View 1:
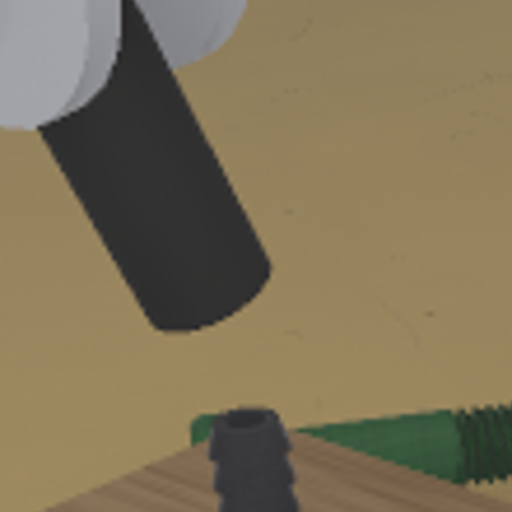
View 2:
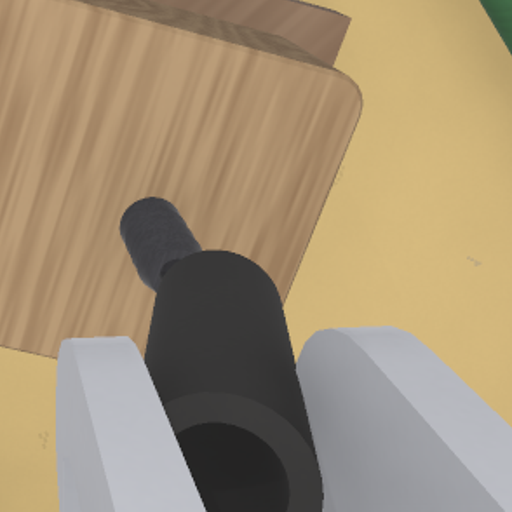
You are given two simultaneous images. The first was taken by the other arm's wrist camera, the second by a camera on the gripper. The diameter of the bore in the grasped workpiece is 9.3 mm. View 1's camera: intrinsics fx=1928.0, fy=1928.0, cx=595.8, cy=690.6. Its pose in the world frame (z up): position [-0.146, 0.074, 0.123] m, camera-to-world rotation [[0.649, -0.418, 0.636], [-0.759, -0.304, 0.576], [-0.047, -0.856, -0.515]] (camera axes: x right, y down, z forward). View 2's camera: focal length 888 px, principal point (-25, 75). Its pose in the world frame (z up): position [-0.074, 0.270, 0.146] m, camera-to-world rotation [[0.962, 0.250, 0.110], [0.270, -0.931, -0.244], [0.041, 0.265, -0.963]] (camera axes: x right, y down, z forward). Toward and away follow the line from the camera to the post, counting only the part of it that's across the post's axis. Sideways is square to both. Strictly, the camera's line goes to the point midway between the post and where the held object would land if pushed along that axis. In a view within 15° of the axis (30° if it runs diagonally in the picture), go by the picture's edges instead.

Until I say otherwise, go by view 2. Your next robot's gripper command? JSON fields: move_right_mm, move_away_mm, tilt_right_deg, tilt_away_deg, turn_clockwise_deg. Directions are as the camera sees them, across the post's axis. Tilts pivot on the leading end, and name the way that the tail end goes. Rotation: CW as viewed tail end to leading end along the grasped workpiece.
{"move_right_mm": -2.2, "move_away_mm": 1.8, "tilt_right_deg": 10, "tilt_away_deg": 17, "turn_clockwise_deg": 0}
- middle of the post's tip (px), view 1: (245, 419)
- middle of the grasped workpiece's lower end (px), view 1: (211, 293)
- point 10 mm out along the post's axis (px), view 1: (231, 328)
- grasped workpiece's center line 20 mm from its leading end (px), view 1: (115, 120)
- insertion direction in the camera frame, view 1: [0.05, 0.86, 0.51]
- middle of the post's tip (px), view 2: (176, 274)
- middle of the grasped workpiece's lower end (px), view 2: (217, 309)
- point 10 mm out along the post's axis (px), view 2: (199, 316)
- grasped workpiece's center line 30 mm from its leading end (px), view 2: (220, 438)
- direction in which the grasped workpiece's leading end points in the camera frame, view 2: [0.26, -0.09, 0.96]
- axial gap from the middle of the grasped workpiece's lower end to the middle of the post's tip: 13.1 mm
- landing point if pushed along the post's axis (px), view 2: (186, 255)
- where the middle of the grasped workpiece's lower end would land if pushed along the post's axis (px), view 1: (229, 413)
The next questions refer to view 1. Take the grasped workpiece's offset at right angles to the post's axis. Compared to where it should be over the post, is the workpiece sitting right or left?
left
